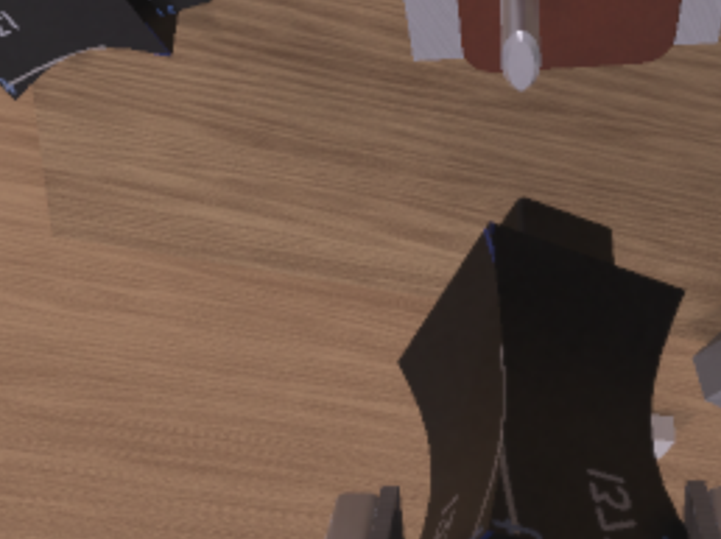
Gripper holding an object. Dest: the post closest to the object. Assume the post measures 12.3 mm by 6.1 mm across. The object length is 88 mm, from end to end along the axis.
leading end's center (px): (532, 260)
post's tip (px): (521, 66)
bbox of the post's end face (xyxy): [507, 41, 534, 90]
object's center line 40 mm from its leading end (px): (537, 494)
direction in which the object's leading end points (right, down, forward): [0.03, -0.85, 0.53]
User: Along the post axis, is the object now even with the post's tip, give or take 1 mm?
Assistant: no
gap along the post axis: 32 mm
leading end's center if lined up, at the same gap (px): (524, 243)
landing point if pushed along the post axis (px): (528, 86)
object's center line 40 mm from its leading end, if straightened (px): (537, 518)
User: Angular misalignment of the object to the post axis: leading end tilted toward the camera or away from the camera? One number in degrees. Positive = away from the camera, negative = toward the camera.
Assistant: 11
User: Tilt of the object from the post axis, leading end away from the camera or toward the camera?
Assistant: away
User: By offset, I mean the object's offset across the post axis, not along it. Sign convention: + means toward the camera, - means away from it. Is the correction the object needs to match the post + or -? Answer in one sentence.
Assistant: The correction is +.
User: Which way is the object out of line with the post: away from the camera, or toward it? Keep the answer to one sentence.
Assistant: It is out of line away from the camera.
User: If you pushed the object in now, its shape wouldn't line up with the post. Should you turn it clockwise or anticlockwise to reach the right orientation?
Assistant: Turn it anticlockwise.
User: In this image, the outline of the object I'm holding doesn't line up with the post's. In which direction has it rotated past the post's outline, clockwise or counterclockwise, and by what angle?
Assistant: Clockwise, 29°.
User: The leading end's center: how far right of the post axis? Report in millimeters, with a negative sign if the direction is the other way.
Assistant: 1
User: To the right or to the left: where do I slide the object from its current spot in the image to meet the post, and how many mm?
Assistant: To the left, 1 mm
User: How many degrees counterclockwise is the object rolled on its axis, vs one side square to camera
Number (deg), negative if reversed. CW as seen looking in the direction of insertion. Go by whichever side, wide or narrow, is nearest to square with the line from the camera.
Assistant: -29
